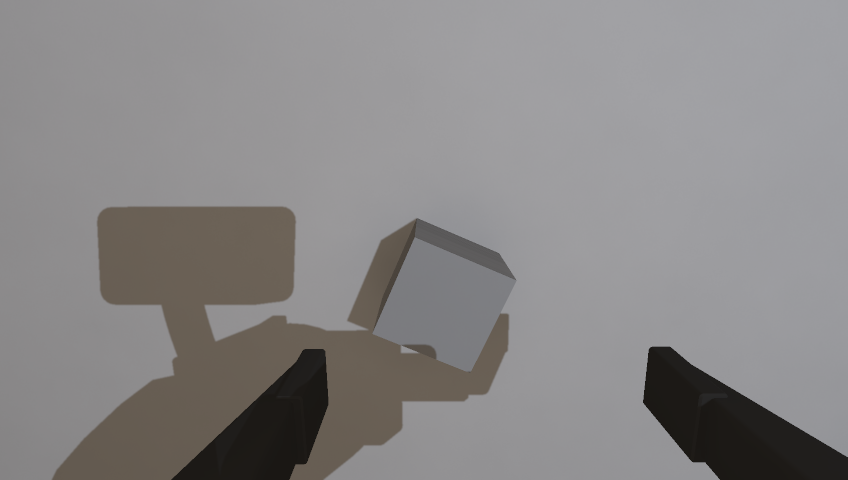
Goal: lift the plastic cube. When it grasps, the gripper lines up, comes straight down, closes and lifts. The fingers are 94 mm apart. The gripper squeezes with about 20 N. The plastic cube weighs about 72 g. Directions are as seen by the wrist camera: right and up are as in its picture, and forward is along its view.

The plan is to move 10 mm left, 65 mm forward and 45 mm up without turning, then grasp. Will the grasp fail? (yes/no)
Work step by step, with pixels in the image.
Open fingertips: [337, 229] and [550, 227]
Their height above the table: 16 mm
Way in: clear.
The fingers overlap it by 28 mm from their tips.
They meet a corner or a slope.
That's too steep for friction to hold.
Answer: yes

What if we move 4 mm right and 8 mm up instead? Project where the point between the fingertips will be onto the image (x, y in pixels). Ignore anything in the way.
[500, 348]

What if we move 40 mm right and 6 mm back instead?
[630, 382]

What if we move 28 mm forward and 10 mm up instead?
[475, 323]
